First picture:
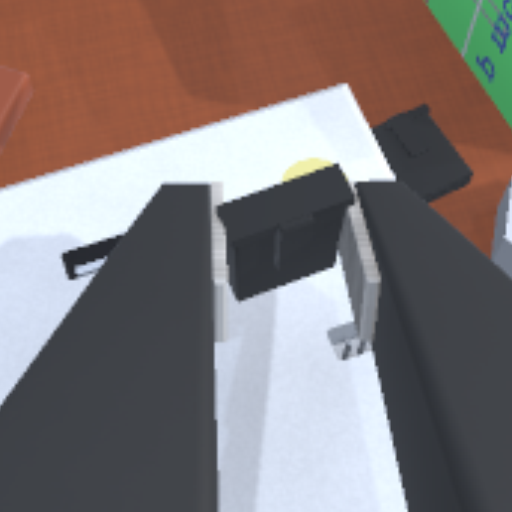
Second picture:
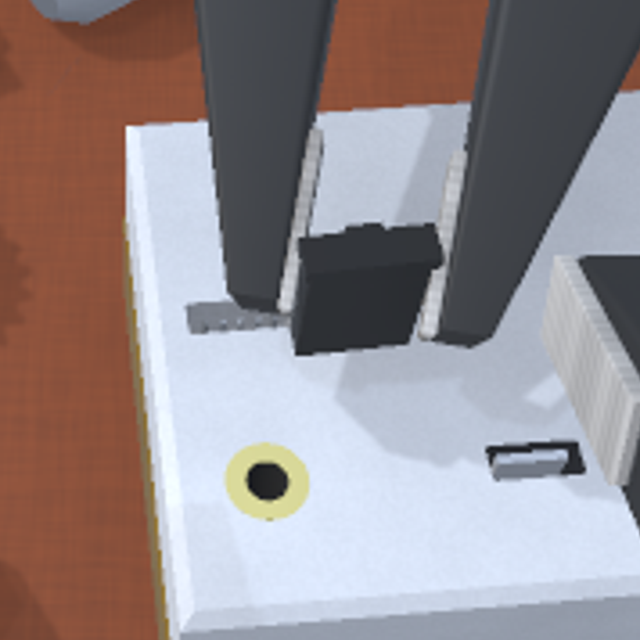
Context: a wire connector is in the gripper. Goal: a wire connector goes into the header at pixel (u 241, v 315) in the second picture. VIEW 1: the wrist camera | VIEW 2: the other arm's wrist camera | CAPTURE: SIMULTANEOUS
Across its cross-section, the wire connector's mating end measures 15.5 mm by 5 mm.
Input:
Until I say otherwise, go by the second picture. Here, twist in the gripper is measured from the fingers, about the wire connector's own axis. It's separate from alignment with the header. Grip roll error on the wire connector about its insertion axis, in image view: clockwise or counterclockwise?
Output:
counterclockwise

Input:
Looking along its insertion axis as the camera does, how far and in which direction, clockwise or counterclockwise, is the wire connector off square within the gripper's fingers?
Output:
It's 20° counterclockwise off square in the fingers.

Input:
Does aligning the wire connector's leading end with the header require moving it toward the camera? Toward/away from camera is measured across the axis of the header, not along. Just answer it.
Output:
no

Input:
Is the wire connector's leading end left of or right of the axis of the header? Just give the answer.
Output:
right

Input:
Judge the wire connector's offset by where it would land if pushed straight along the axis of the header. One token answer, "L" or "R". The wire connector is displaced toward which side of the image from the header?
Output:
R
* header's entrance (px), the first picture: (380, 329)
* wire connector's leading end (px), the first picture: (280, 270)
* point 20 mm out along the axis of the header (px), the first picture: (400, 272)
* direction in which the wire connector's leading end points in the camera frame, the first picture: [0.06, 0.47, 0.88]
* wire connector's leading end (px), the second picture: (349, 335)
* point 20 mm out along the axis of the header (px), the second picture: (251, 233)
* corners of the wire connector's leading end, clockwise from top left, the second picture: (288, 326), (401, 314), (410, 345), (295, 358)
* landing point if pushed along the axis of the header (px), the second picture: (340, 370)
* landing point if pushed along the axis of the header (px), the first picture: (278, 296)

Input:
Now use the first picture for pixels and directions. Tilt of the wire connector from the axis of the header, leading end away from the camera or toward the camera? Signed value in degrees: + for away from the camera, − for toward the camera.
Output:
0
